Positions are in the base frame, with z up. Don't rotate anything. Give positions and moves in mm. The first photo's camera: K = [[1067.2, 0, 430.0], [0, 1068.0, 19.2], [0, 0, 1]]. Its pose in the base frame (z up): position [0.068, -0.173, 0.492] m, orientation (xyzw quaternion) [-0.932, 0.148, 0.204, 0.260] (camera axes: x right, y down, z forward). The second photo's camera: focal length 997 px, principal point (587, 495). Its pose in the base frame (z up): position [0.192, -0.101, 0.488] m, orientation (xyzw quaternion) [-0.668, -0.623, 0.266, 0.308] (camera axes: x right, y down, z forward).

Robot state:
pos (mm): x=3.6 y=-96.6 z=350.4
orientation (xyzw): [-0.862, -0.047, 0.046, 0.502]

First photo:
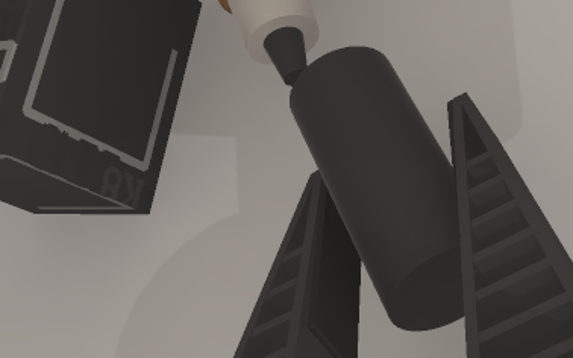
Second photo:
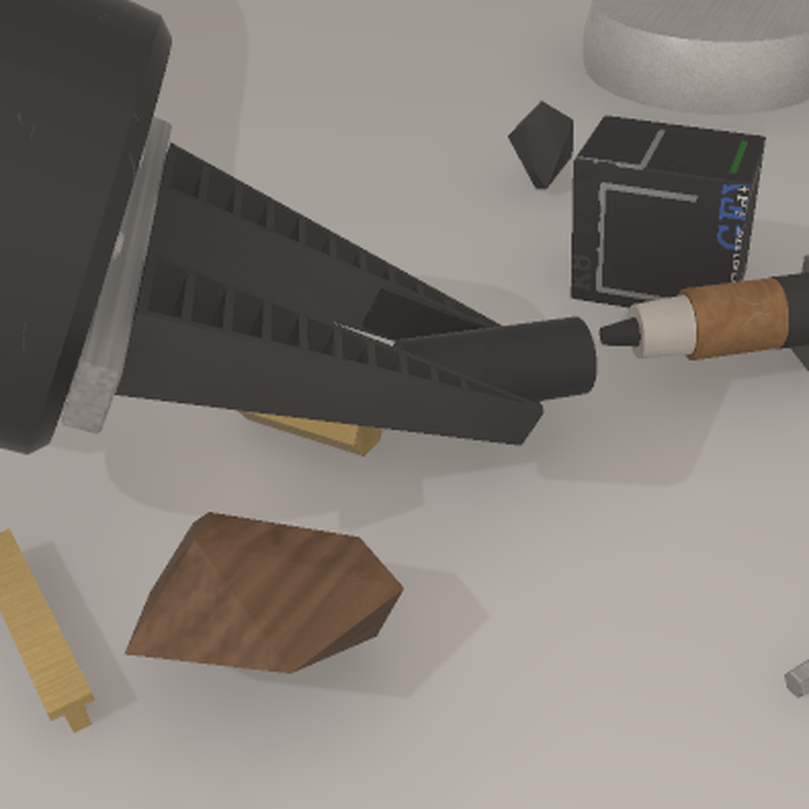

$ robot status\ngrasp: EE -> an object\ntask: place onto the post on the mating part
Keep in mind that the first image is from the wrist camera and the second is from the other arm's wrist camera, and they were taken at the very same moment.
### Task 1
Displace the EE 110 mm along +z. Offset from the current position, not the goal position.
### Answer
x=0.0 y=0.0 z=110.0
